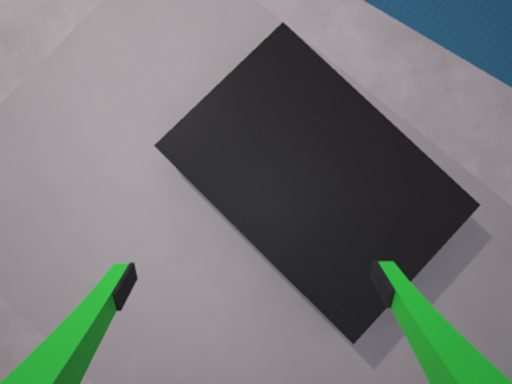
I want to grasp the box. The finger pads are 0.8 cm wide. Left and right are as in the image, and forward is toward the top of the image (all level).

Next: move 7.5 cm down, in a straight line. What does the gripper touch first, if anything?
Nothing
